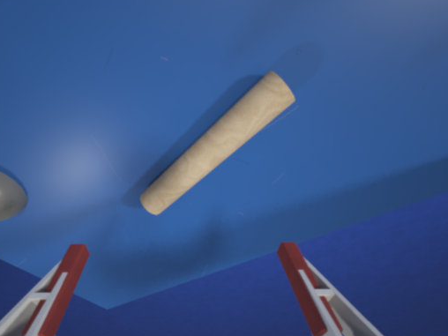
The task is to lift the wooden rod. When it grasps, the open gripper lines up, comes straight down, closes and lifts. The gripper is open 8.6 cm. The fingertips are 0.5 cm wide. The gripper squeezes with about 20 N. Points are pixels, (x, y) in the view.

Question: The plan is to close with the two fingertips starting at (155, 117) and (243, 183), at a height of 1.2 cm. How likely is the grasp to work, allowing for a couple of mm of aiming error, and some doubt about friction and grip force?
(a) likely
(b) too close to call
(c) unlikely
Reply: a
